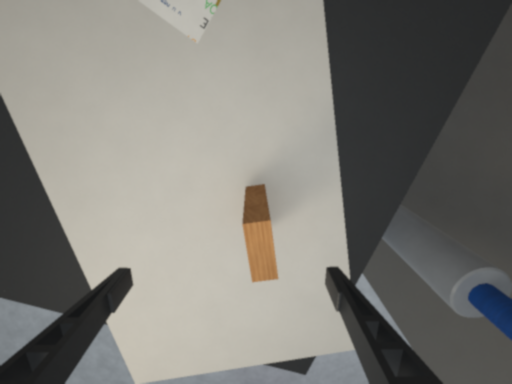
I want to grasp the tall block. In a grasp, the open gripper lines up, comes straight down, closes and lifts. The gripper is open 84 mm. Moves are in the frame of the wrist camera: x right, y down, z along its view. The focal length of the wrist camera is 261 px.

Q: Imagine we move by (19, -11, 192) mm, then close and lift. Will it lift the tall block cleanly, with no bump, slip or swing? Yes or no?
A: Yes
